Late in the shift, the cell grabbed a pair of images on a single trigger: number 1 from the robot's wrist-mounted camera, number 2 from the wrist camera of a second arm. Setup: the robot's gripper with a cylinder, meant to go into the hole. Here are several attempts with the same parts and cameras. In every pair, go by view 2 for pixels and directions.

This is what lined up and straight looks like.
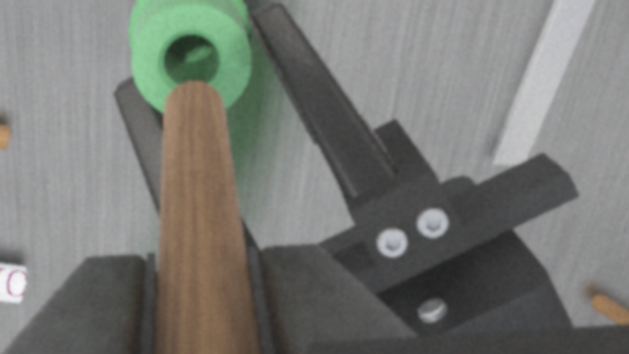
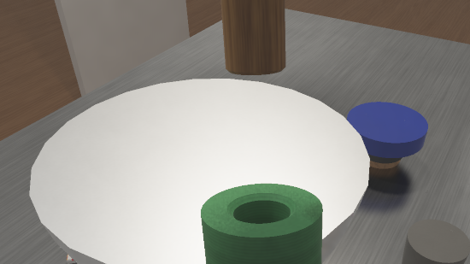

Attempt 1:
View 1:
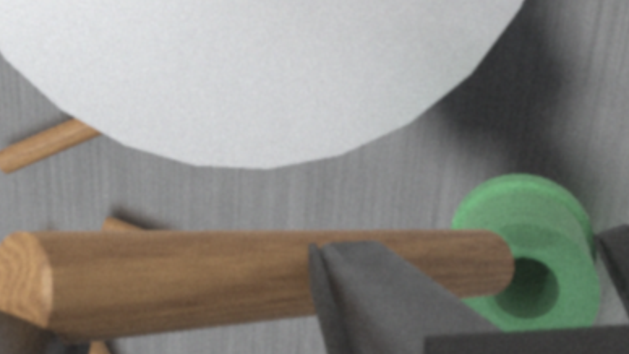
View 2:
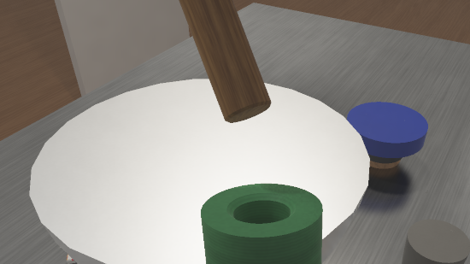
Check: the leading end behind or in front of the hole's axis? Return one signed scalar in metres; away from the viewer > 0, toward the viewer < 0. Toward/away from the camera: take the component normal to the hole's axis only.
0.0106

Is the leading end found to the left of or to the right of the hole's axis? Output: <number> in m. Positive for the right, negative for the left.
-0.0014

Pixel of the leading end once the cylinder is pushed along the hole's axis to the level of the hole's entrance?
(252, 183)

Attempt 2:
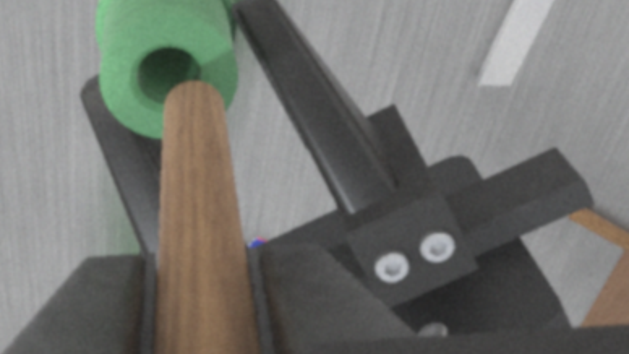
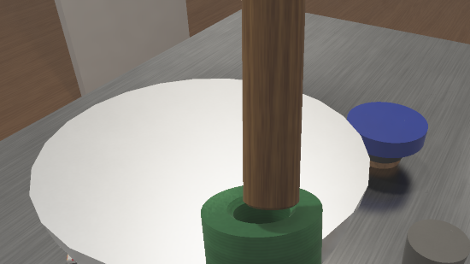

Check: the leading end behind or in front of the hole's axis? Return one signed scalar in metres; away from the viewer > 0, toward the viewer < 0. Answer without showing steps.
-0.0047

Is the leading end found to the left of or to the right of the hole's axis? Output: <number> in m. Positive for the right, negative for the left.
0.0016

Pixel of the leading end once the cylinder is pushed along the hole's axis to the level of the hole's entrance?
(271, 219)

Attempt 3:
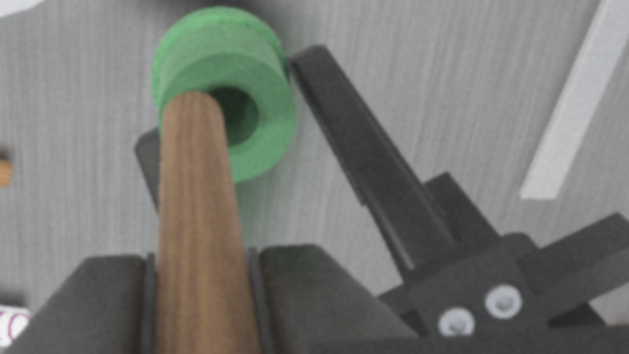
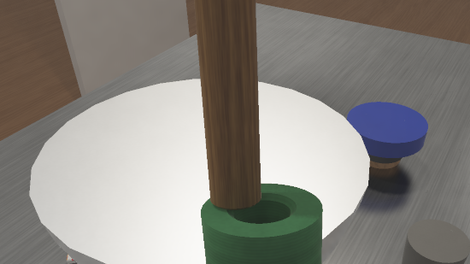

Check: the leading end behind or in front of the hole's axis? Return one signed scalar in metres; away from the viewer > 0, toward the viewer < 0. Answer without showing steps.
0.0028

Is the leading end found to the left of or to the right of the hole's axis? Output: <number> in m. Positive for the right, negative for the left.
-0.0044

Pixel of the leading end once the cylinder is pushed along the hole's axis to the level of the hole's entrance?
(236, 201)

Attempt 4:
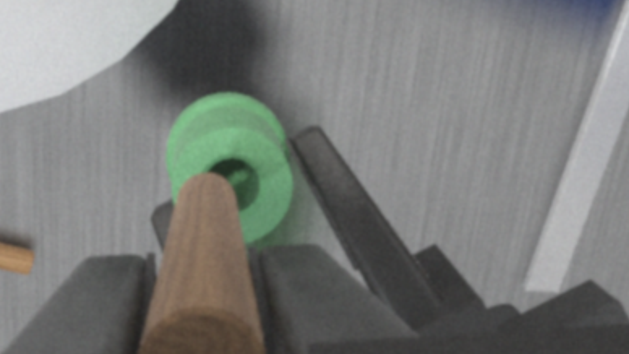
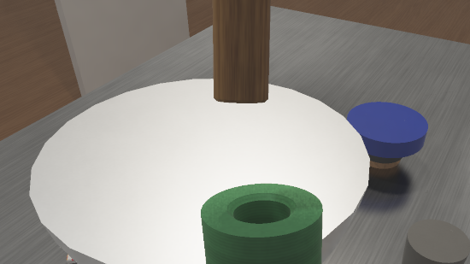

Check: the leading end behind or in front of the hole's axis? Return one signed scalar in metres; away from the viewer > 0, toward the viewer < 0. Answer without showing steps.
0.0050

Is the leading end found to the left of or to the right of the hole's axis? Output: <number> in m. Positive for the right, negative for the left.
-0.0026

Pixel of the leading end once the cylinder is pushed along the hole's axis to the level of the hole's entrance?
(246, 195)
